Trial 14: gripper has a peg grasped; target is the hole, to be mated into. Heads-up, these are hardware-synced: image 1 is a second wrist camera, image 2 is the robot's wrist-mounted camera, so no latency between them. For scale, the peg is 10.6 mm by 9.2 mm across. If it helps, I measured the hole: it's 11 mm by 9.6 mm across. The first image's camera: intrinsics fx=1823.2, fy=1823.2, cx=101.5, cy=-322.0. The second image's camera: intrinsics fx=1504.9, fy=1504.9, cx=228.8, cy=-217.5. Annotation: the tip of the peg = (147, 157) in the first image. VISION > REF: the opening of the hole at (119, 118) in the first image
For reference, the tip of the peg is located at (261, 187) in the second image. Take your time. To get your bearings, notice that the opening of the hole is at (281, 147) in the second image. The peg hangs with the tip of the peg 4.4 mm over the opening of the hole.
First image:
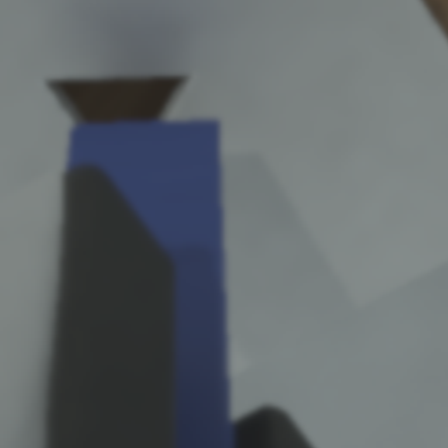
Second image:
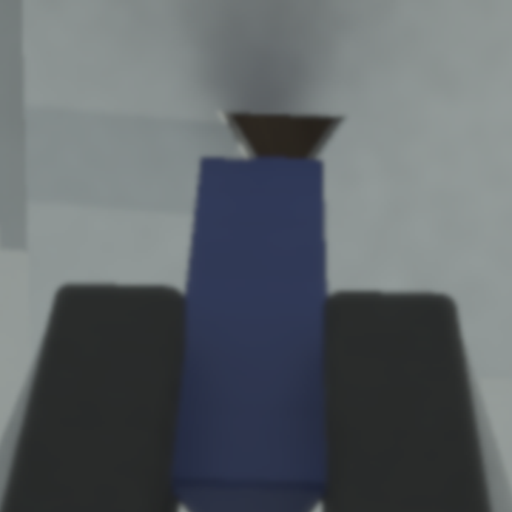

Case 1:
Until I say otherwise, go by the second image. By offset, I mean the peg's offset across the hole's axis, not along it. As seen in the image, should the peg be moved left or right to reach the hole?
Right

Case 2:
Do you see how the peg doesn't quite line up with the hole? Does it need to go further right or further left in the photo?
It needs to go further right.

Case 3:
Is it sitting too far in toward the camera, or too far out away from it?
Too far out away from it

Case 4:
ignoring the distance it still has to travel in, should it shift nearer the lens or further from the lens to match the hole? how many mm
nearer the lens, 1.5 mm
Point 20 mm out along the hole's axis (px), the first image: (109, 277)
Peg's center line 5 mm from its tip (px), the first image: (146, 195)
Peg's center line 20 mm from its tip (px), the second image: (255, 329)
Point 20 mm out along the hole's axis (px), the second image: (279, 279)
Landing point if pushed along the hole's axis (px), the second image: (262, 161)
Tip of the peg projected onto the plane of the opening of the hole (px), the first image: (148, 126)
